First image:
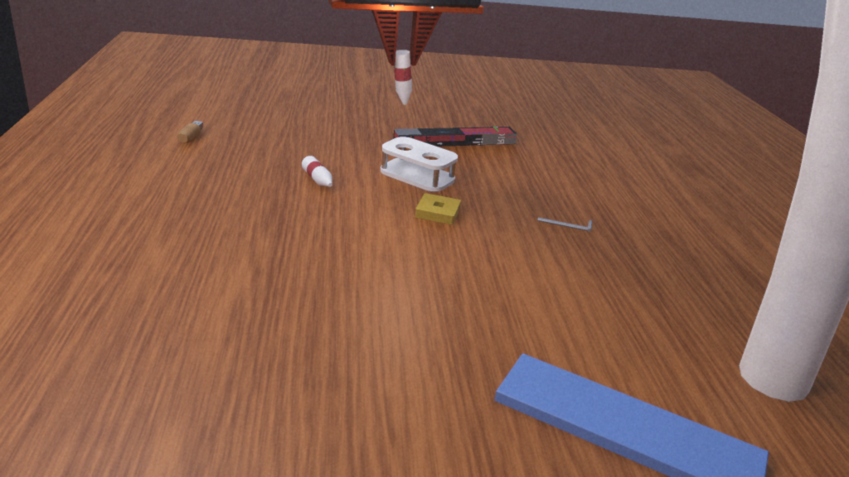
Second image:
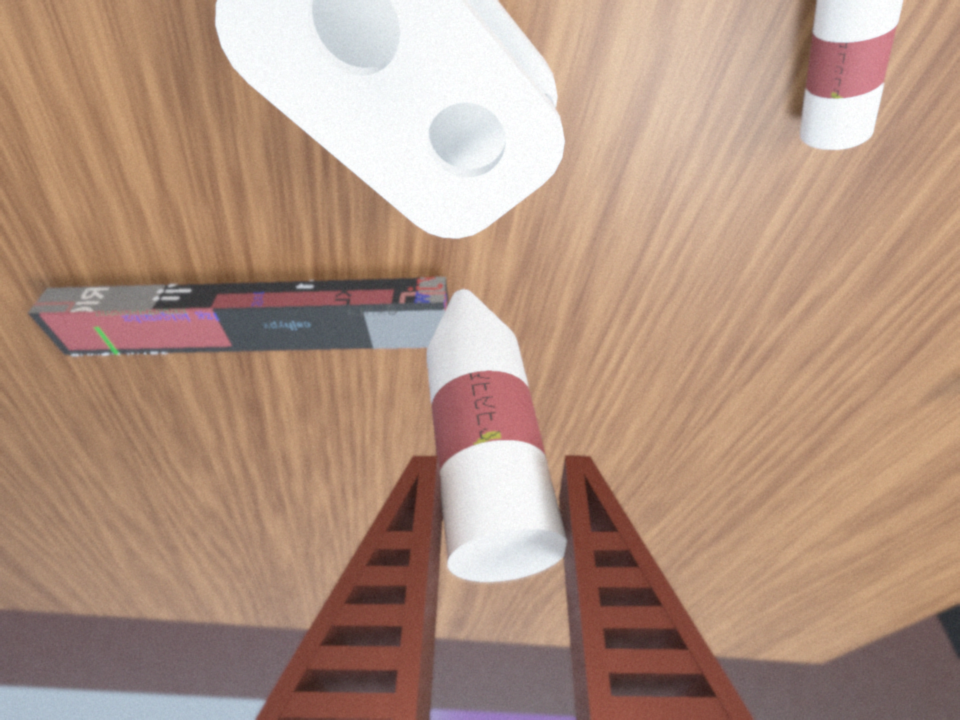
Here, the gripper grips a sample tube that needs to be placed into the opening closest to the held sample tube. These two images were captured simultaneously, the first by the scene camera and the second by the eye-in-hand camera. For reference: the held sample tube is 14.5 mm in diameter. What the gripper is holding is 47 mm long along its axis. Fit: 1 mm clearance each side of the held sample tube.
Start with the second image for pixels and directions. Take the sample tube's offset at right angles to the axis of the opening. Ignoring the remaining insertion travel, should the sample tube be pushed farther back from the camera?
No.
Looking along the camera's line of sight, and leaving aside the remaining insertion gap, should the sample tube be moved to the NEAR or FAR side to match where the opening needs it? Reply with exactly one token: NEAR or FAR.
NEAR
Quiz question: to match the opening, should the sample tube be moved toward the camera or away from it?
Toward it
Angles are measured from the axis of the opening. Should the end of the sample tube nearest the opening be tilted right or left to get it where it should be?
right
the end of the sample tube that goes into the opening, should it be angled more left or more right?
right
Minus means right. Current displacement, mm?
-1 mm
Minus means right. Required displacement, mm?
1 mm
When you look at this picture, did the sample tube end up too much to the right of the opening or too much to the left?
right
